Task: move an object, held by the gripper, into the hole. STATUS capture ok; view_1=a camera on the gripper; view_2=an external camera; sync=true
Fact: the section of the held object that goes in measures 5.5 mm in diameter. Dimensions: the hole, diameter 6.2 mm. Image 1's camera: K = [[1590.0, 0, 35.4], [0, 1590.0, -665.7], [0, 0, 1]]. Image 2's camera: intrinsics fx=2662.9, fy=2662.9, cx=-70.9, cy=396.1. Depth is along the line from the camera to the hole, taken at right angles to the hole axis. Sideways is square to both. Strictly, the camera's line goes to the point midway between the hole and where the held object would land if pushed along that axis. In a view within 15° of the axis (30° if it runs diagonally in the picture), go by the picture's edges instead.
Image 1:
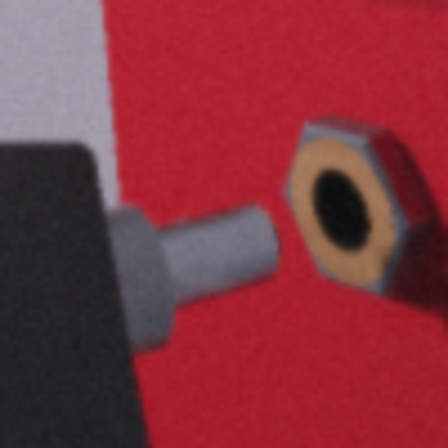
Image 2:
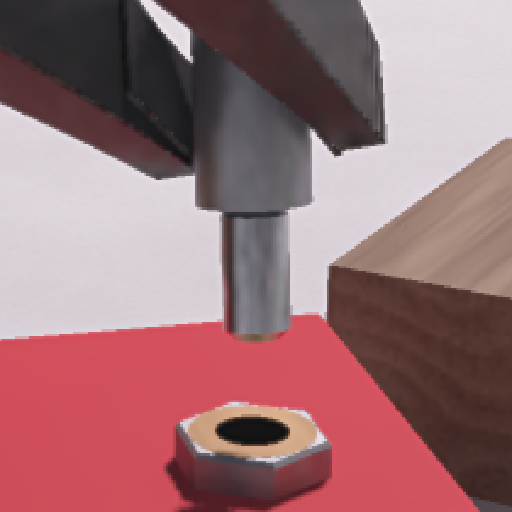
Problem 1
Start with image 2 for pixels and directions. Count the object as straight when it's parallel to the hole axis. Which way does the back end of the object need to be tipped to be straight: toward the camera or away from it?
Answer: The back end needs to be tipped toward the camera.
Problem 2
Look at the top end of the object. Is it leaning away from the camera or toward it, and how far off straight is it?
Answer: Away from the camera, 10.8 degrees
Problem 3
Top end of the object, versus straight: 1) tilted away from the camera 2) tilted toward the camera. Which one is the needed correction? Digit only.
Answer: 2
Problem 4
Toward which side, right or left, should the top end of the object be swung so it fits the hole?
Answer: right
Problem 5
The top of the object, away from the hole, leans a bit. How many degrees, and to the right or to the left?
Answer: 2.8° to the left
